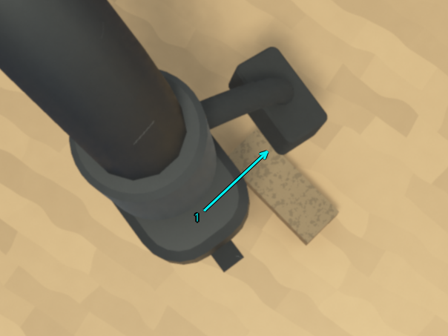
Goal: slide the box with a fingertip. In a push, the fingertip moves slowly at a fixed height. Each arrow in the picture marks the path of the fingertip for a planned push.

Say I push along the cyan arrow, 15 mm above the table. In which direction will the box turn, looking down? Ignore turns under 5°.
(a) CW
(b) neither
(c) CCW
a
